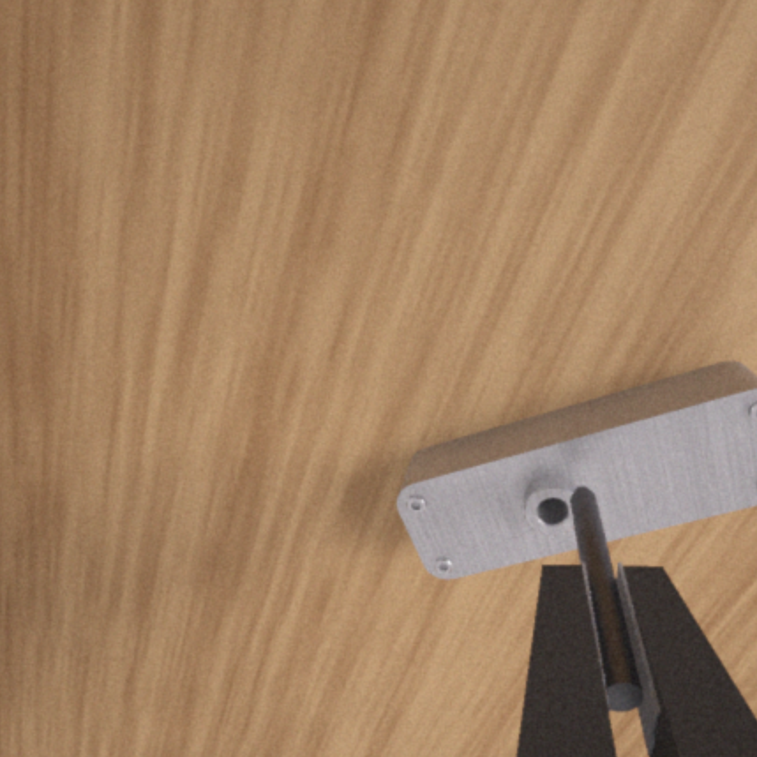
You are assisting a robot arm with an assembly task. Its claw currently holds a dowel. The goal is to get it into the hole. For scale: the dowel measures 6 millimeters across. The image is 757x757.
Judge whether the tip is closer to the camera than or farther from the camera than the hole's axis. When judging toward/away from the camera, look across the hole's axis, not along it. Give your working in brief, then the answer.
Tip at [581, 492], hole at [552, 512]
Gap along the axis ≈ 3.2 mm
Pushed straight in, it lands at [580, 485]
Its miss has a component of 22.1 px closer to the camera
Scale that way ≈ 3.59 px/mm
Offset = 22.1 / 3.59 = 6.2 mm
=> Closer
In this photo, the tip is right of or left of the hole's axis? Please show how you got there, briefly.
Tip at [581, 492], hole at [552, 512]
Gap along the axis ≈ 3.2 mm
Pushed straight in, it lands at [580, 485]
Its miss has a component of 31.3 px right
Scale that way ≈ 4.19 px/mm
Offset = 31.3 / 4.19 = 7.5 mm
=> Right
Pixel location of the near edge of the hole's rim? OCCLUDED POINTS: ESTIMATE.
[550, 498]
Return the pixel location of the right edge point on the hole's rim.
[568, 510]
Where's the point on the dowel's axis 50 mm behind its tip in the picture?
[612, 647]
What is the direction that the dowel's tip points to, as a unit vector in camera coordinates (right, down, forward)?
[0.04, -0.49, 0.87]
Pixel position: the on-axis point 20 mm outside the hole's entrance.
[557, 560]
